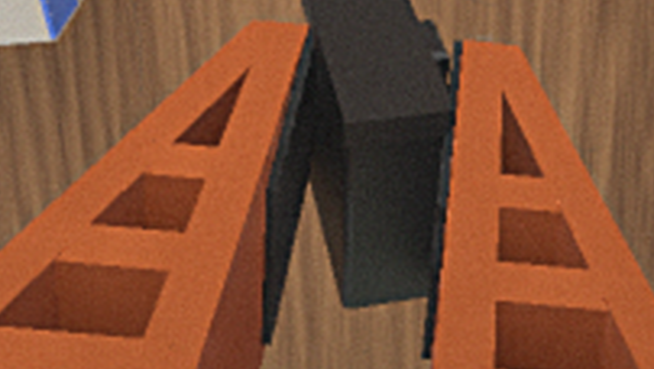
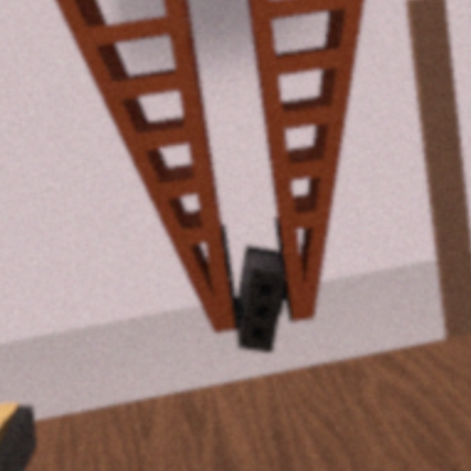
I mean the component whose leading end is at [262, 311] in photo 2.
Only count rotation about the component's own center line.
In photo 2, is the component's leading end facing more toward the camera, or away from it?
Toward
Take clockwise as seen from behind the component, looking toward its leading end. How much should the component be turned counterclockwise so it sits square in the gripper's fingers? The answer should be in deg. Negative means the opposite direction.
-17.8
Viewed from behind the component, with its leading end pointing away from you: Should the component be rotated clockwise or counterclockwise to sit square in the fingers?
Clockwise
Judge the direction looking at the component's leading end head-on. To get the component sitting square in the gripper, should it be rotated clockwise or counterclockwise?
Counterclockwise
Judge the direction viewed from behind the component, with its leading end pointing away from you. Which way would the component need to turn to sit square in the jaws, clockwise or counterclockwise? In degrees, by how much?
Clockwise, 17.8 degrees
